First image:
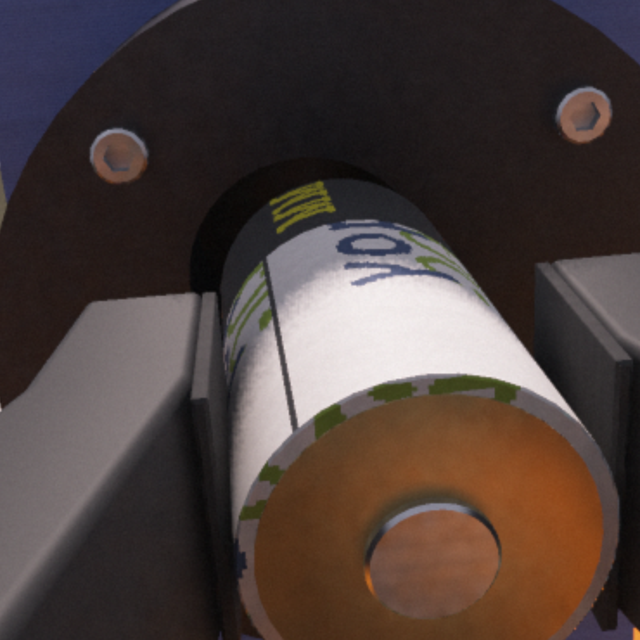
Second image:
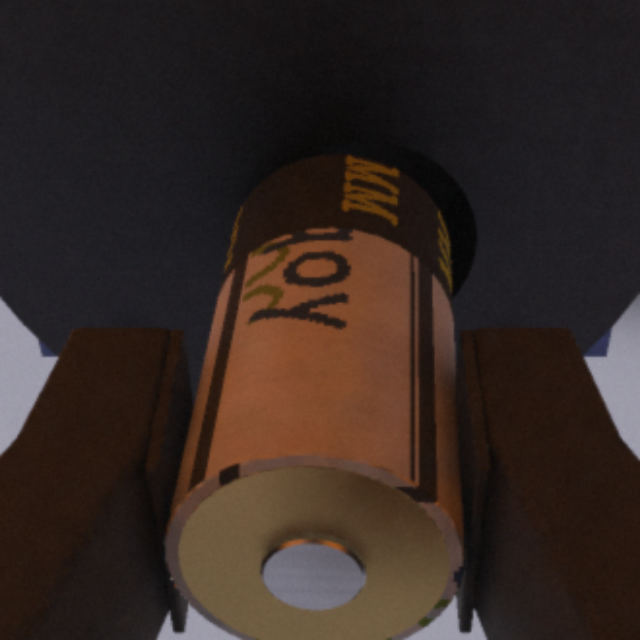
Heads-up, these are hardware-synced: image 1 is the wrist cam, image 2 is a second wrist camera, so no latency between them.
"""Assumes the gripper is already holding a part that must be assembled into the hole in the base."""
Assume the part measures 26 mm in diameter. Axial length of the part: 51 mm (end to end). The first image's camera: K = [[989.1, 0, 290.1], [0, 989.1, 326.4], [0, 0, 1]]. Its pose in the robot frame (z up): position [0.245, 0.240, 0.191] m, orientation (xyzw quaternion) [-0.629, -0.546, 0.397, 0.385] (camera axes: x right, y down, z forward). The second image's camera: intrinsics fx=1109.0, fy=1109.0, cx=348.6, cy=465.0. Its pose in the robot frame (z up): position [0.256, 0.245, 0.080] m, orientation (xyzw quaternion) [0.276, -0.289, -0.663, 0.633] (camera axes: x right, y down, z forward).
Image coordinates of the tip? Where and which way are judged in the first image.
(336, 291)
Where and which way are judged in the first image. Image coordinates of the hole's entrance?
(308, 275)
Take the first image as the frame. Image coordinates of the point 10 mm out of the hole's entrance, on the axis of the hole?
(314, 307)
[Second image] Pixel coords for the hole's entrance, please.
(363, 245)
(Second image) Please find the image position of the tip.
(340, 253)
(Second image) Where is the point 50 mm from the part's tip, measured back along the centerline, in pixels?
(313, 566)
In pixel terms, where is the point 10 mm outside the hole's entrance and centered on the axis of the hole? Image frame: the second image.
(364, 291)
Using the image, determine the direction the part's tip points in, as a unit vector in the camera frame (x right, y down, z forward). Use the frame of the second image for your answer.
[0.04, -0.68, 0.73]
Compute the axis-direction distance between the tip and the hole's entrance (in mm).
3.3 mm
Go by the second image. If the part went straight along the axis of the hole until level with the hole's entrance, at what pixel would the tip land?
(340, 238)
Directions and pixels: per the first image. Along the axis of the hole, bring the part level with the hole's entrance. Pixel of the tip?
(333, 281)
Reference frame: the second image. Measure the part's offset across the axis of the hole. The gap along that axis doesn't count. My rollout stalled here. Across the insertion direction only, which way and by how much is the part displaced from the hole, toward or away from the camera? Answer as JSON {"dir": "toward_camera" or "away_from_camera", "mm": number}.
{"dir": "toward_camera", "mm": 1.0}
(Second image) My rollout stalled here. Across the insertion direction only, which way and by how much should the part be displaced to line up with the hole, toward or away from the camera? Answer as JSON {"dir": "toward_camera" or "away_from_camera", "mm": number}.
{"dir": "away_from_camera", "mm": 1.0}
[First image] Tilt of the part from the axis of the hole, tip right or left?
Left
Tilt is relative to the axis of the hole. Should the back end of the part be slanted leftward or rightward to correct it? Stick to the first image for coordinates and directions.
It should be slanted leftward.
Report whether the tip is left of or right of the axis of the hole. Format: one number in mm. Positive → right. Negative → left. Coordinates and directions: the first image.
2.7
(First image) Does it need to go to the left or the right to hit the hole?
left
